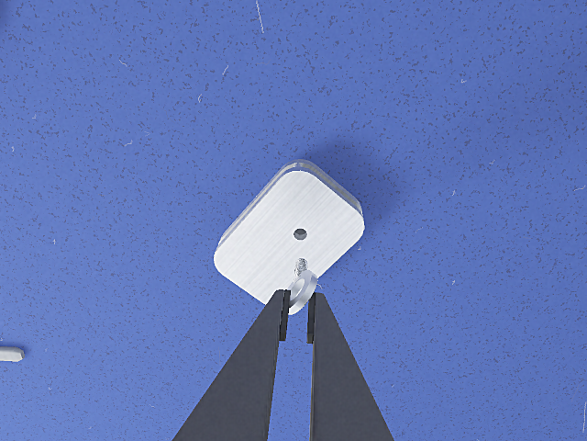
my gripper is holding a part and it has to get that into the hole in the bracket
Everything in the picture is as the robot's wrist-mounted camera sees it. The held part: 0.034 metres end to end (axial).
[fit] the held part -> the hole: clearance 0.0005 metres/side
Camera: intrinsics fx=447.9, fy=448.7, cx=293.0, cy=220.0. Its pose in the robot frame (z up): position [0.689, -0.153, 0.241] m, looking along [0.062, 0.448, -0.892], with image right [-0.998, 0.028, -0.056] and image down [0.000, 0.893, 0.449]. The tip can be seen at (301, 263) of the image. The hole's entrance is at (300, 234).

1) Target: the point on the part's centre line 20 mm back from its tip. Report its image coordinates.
(299, 287)
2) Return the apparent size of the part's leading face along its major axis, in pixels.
12
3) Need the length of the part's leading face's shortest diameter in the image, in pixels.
10
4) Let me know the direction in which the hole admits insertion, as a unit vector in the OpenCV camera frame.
[0.06, -0.45, 0.89]
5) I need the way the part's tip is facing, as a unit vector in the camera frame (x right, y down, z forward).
[0.06, -0.44, 0.90]
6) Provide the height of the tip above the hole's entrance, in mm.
26
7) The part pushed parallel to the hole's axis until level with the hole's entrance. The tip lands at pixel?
(303, 236)
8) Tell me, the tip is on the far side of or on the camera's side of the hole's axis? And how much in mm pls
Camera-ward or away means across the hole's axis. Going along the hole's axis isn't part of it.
1 mm to the far side
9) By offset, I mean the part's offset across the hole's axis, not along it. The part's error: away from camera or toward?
Away from the camera.
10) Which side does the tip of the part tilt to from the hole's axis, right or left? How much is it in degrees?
0 deg
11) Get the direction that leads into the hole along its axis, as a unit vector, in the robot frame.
[0.00, 0.00, -1.00]
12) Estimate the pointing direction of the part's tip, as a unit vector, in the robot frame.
[0.00, 0.01, -1.00]
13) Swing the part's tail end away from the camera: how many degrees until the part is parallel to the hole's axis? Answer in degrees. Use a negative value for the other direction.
+1
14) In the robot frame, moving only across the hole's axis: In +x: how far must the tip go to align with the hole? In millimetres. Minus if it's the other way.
+2
